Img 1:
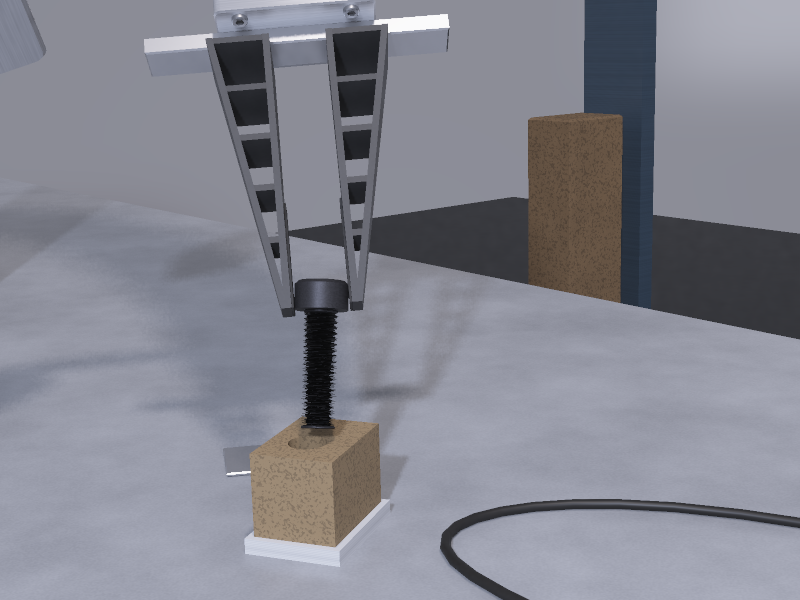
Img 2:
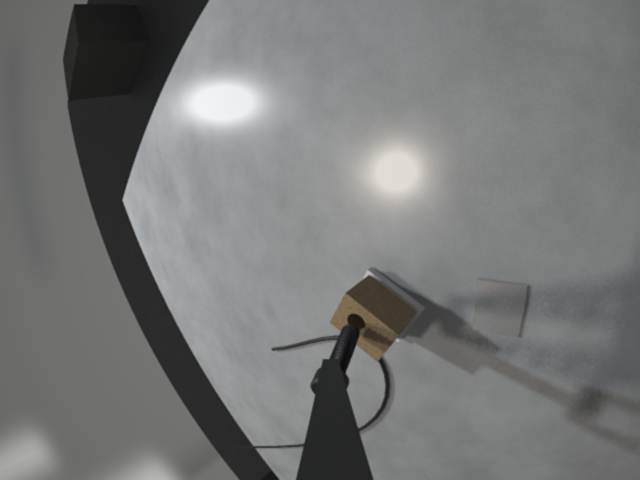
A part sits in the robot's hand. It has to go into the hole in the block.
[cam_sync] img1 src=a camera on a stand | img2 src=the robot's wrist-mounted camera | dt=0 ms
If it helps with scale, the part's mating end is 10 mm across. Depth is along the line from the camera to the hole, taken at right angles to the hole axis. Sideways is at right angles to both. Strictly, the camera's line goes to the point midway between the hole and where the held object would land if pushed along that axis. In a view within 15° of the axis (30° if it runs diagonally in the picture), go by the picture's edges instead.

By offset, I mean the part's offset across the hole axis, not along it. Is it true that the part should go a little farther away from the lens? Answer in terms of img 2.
No
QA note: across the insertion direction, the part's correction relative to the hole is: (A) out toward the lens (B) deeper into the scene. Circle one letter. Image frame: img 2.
A
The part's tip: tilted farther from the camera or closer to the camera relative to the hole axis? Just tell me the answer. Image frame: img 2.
farther
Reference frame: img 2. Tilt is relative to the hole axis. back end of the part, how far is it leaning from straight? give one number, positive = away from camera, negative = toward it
-8°
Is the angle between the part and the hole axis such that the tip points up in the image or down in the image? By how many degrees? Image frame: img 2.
18° up
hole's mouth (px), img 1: [307, 442]
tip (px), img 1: [317, 428]
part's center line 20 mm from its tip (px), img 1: [319, 357]
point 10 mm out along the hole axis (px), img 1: [306, 408]
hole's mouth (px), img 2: [356, 322]
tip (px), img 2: [351, 331]
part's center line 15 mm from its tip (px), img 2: [343, 350]
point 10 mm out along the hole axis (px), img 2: [345, 332]
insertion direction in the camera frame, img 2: [0.61, -0.29, 0.74]
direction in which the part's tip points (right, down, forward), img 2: [0.32, -0.40, 0.86]
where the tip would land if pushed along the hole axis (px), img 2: [355, 327]
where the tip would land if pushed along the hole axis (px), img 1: [318, 442]
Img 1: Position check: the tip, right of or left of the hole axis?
right
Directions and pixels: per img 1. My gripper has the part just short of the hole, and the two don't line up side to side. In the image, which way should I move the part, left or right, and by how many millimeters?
Left, 3.0 mm
